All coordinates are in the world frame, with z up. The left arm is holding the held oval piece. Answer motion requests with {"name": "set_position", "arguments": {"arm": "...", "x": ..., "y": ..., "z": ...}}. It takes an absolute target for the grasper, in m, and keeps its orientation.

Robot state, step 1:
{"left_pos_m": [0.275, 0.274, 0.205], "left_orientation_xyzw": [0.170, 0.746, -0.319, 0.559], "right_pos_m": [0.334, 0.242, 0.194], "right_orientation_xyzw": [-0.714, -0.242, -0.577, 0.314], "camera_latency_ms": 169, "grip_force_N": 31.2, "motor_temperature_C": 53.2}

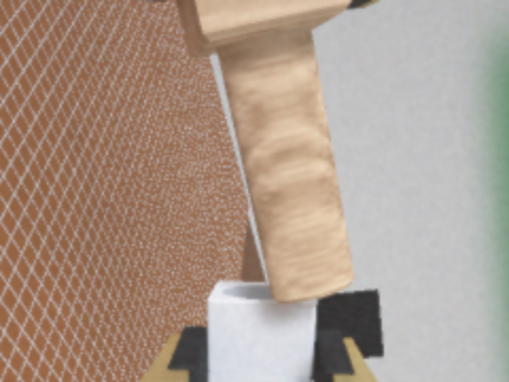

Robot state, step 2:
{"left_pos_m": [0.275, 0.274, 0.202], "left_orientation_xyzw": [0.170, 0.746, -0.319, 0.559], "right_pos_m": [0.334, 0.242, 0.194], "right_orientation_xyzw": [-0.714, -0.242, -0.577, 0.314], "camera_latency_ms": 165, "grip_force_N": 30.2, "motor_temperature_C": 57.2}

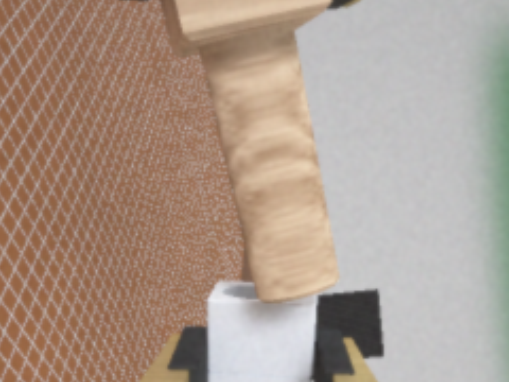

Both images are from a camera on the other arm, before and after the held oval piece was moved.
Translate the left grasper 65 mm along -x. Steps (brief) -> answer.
Now at [0.275, 0.274, 0.202]
Move by [-0.065, 0.000, 0.000]
x: 0.275 - 0.065 = 0.210
y: 0.274 + 0.000 = 0.274
z: 0.202 + 0.000 = 0.202
Final answer: {"name": "set_position", "arguments": {"arm": "left", "x": 0.210, "y": 0.274, "z": 0.202}}

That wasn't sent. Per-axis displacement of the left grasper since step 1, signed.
[0.000, 0.000, -0.003]

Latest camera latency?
165 ms
